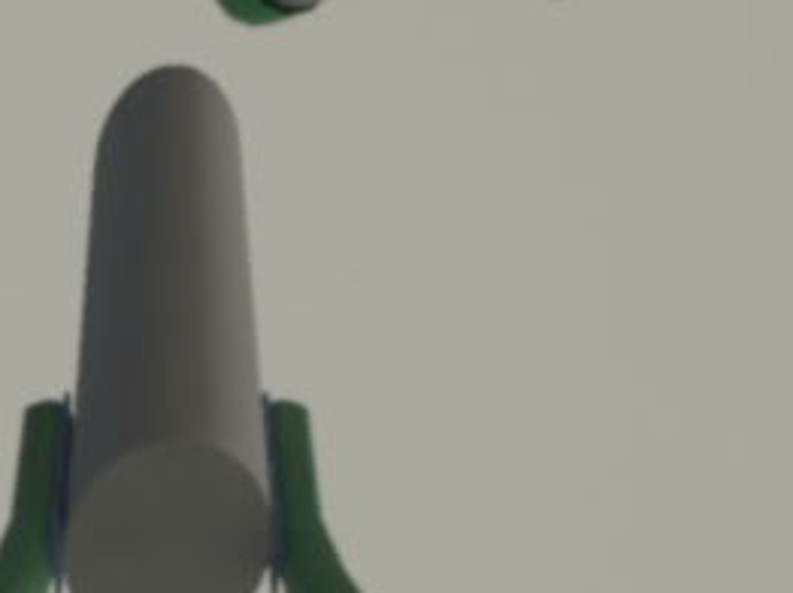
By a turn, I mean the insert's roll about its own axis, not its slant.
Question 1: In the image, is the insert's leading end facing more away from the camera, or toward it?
away

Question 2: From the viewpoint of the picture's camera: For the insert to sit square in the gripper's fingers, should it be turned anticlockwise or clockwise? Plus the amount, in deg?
6 degrees anticlockwise

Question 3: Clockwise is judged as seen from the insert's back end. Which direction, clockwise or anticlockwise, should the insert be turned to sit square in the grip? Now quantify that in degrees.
6 degrees anticlockwise

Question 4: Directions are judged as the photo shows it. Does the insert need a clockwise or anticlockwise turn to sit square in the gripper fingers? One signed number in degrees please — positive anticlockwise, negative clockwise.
6

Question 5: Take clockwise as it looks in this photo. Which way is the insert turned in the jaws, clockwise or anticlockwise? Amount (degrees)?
6 degrees clockwise
